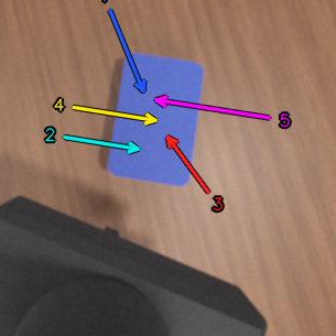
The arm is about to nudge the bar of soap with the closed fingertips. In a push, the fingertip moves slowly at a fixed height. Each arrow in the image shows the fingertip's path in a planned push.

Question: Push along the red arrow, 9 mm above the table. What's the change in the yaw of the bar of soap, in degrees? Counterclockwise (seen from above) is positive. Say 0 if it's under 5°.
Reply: -13
